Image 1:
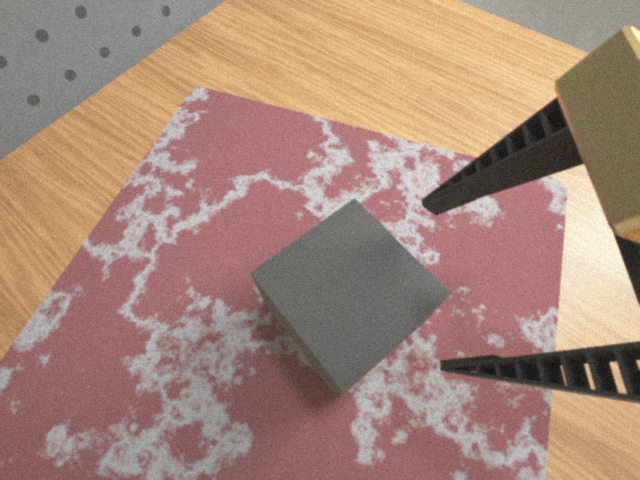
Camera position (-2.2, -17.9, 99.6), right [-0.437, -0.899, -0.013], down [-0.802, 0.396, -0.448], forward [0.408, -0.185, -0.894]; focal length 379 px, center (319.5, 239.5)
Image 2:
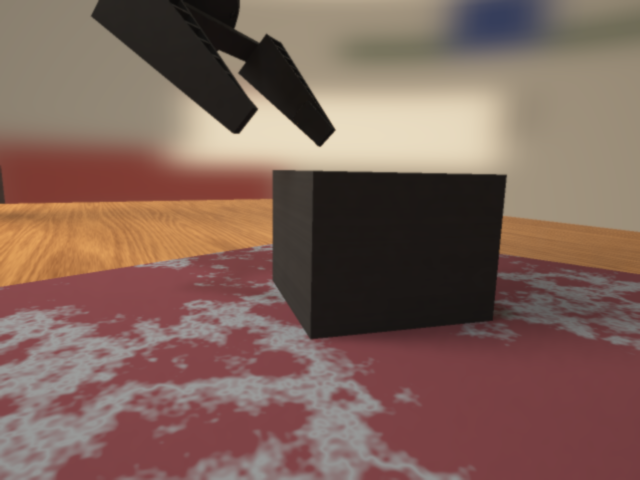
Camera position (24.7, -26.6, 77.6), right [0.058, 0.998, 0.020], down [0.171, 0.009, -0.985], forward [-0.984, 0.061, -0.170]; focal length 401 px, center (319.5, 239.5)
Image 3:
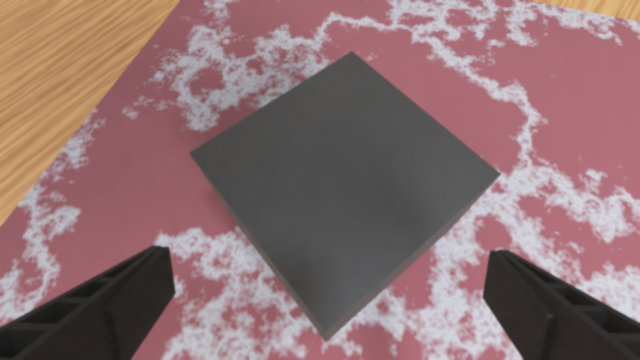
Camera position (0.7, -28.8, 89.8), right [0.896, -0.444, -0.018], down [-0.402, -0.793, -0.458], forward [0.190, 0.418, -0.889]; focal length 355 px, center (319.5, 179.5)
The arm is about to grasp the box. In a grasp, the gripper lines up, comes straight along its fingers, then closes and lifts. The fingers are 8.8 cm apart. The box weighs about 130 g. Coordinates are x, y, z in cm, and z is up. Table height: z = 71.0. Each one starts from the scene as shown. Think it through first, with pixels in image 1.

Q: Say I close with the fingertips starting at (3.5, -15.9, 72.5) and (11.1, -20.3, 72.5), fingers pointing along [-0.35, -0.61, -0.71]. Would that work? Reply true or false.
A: Open fingertips: (263, 360) and (278, 246)
Their height above the table: 1.5 cm
Way in: clear.
The fingers overlap it by 1.7 cm from their tips.
They only catch its edge, so the first finger pushes it aside.
Answer: false

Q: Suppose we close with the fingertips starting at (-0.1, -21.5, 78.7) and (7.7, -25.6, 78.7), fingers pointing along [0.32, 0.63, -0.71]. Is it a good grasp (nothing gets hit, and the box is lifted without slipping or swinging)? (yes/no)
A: Open fingertips: (369, 356) and (364, 214)
Their height above the table: 7.7 cm
Way in: clear.
Between the pads: nothing. They close 0.7 cm short of it.
Answer: no
